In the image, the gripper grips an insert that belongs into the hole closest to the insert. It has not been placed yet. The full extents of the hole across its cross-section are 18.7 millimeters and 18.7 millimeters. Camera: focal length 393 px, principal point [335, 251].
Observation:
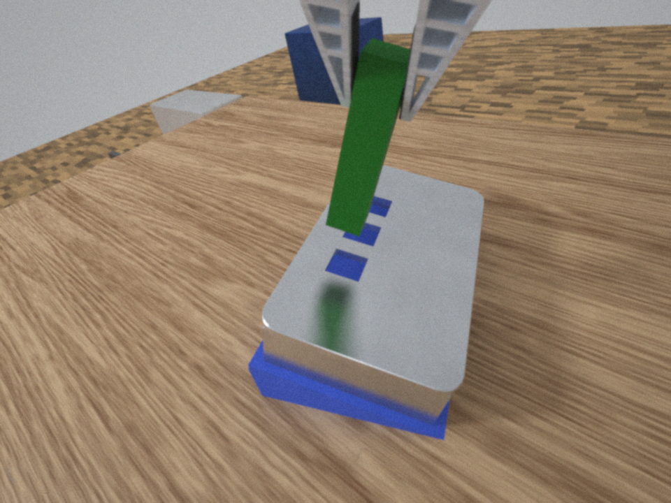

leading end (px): [347, 220]
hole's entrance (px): [347, 264]
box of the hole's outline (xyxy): [324, 248, 368, 281]
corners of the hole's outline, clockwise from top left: [336, 248], [368, 258], [358, 281], [324, 270]
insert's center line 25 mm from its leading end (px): [357, 178]
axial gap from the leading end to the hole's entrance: 27.8 mm
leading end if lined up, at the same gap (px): [354, 224]
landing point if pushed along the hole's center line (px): [340, 260]

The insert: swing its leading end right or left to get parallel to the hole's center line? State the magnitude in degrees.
4° right

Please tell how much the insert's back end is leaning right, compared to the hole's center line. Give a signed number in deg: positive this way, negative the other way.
+4

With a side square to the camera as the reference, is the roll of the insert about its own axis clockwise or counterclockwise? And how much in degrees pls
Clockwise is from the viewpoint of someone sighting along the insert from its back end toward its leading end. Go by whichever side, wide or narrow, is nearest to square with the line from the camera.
7° clockwise

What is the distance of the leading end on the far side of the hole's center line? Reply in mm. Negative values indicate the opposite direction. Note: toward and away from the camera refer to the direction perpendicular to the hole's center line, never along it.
+2.6

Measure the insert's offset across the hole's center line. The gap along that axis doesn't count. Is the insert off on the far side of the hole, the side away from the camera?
Yes

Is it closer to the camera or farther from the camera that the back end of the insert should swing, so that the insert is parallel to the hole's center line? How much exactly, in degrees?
1° farther

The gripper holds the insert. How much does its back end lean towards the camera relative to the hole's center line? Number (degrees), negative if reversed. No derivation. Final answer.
+1
